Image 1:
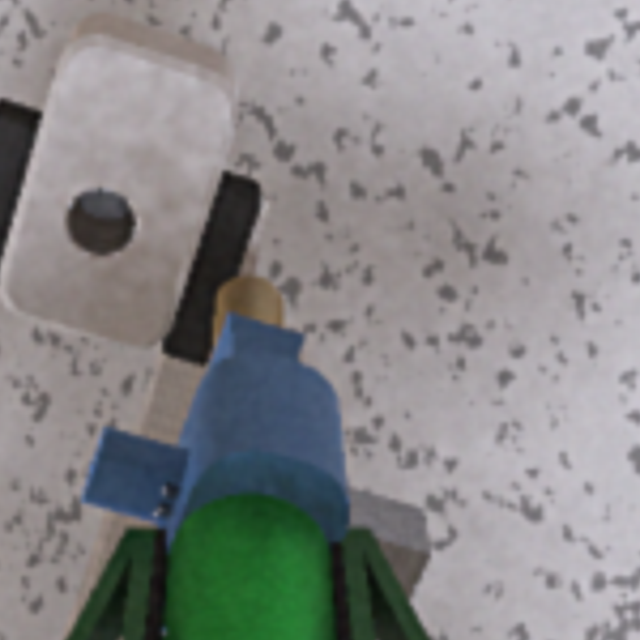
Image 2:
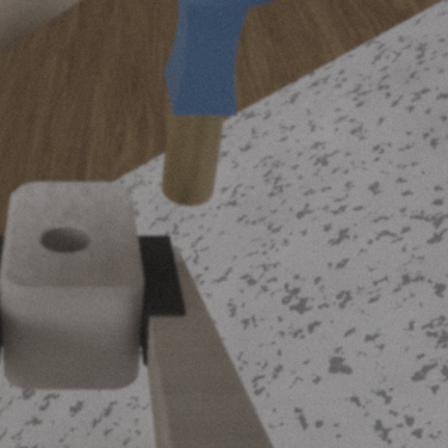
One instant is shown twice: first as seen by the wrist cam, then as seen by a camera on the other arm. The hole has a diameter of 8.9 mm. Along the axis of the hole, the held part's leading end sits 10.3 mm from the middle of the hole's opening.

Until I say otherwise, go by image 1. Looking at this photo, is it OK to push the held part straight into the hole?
Not yet. Tilt the held part's back end 8° towards the camera, pivoting on its tip. Shift the held part 19.3 mm left and 7.0 mm towards the camera. Then push it straight in.
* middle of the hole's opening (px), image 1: (101, 223)
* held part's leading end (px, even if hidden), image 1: (249, 305)
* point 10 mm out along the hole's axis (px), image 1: (97, 243)
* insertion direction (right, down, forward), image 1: [-0.03, -0.39, 0.92]
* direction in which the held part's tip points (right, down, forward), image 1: [0.00, -0.51, 0.86]
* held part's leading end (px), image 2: (187, 191)
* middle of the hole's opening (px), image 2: (65, 238)
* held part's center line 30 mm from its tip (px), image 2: (207, 24)
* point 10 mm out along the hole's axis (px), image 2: (65, 188)
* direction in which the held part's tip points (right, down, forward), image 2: [-0.01, 0.81, 0.59]
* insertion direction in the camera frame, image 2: [0.00, 0.88, 0.48]
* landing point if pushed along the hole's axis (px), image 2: (182, 243)
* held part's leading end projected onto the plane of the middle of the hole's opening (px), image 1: (246, 281)
